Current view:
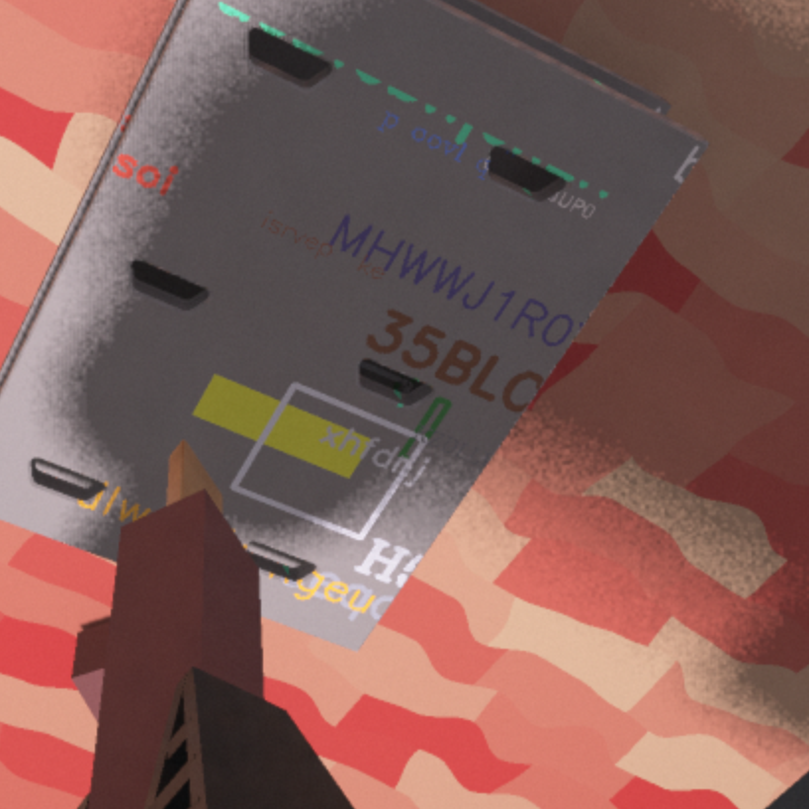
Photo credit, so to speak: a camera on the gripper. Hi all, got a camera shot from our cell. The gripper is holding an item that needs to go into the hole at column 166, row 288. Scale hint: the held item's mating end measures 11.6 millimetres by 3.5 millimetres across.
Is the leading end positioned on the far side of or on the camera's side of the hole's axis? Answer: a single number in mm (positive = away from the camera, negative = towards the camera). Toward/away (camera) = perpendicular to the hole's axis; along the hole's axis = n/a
19.1

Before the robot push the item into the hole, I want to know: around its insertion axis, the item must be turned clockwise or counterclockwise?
Counterclockwise

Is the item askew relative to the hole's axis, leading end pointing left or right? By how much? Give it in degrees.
0 degrees

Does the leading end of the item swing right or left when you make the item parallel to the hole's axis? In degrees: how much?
0 degrees
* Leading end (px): (193, 471)
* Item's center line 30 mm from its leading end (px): (188, 611)
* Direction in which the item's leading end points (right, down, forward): [-0.03, -0.44, 0.90]
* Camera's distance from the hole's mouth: 19.3 cm
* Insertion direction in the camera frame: [-0.04, -0.45, 0.89]
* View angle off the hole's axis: 27 degrees
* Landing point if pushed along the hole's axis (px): (195, 397)
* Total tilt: 0 degrees
